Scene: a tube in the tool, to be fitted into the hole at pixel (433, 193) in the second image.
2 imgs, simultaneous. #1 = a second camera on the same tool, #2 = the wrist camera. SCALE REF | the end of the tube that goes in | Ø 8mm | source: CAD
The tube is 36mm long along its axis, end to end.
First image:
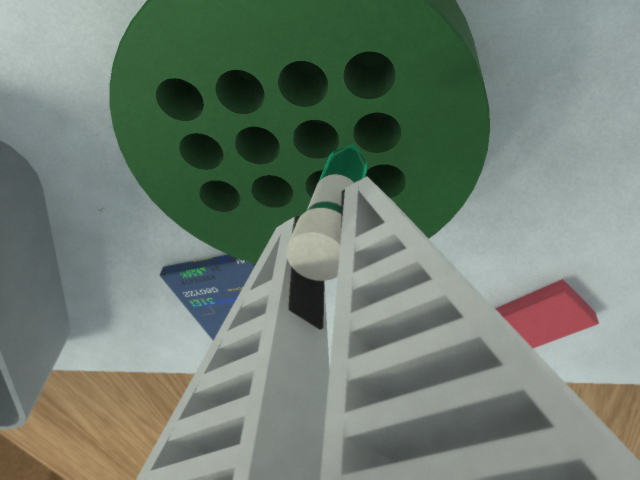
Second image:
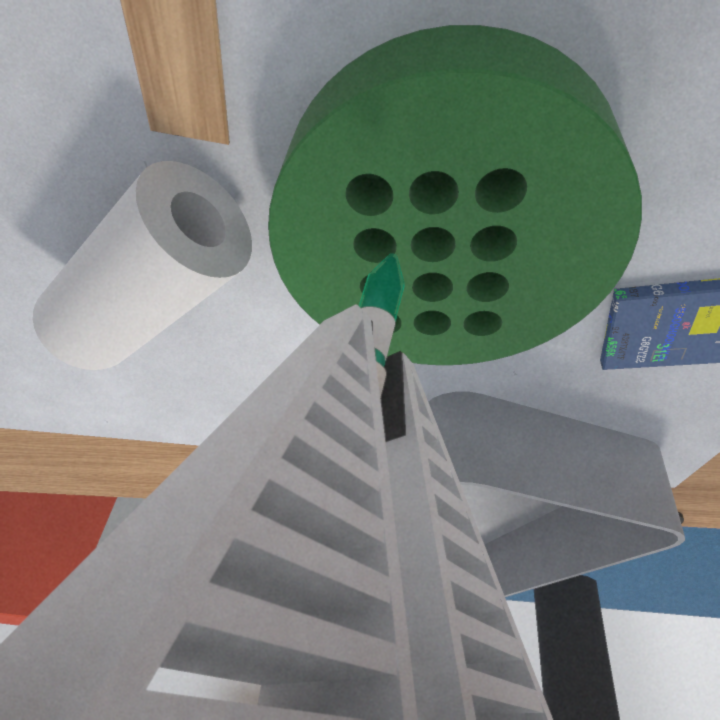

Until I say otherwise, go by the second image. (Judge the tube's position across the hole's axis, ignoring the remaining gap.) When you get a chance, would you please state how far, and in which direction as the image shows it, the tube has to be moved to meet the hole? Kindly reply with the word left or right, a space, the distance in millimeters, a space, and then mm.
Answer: right 8.0 mm

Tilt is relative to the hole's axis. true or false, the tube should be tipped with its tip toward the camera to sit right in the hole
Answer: false

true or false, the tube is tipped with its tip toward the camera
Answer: true

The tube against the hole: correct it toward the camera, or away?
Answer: toward the camera

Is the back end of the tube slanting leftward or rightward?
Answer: It slants leftward.

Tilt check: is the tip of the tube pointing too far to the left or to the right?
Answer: right

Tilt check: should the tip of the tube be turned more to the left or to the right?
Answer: left
